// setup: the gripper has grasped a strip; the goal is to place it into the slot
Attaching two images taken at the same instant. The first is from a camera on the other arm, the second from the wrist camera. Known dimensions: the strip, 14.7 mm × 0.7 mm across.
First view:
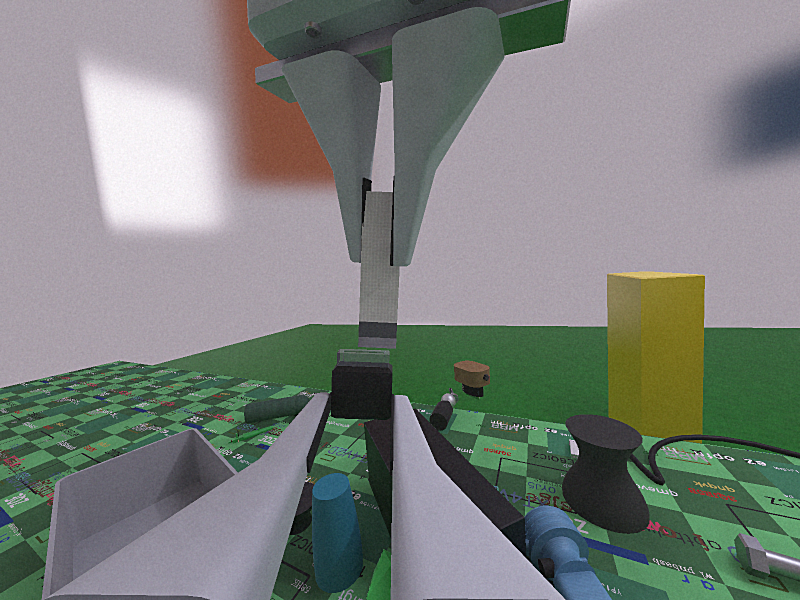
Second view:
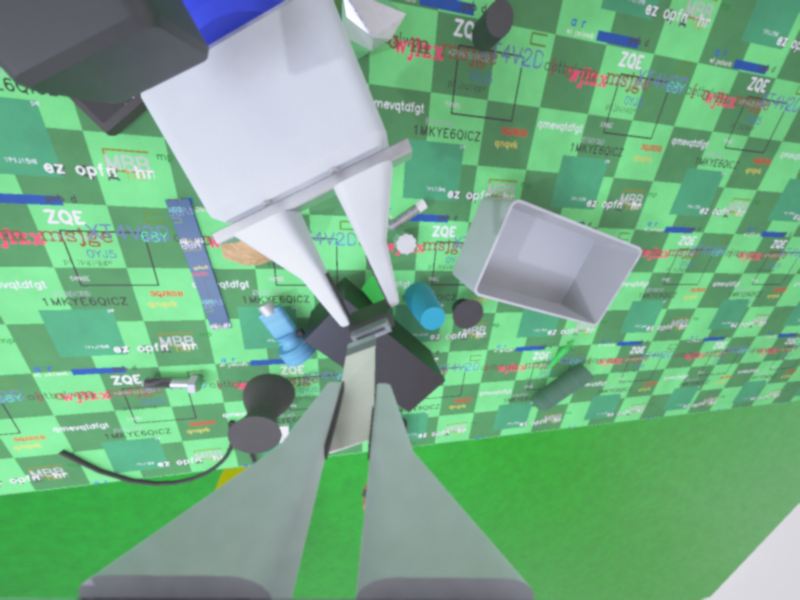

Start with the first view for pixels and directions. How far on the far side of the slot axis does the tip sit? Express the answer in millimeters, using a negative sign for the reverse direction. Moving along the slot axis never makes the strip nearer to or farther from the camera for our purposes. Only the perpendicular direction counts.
-1
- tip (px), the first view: (377, 347)
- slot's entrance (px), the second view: (371, 334)
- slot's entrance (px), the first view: (364, 351)
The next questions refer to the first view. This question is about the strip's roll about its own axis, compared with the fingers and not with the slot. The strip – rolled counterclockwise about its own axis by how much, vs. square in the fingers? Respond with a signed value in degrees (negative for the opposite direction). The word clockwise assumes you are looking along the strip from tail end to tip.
+25
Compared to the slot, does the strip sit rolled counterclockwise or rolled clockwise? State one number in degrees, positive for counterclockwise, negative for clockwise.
-2
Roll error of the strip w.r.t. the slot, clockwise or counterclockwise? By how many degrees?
2° clockwise
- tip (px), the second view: (361, 339)
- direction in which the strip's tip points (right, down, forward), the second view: [-0.07, -0.43, 0.90]
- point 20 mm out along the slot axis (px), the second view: (369, 358)
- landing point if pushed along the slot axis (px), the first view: (376, 352)
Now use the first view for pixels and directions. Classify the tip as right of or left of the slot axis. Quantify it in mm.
5 mm right
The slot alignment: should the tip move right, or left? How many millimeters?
5 mm left
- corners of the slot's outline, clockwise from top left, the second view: (356, 338), (384, 327), (386, 329), (357, 341)
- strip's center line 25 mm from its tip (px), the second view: (358, 373)
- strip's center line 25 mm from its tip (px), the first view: (379, 283)
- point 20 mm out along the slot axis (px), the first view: (365, 300)
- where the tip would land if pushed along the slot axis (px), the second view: (361, 337)
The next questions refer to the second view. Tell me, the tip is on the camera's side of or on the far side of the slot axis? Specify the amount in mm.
2 mm to the far side
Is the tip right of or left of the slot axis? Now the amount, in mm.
4 mm left
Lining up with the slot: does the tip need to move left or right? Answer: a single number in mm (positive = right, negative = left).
+4
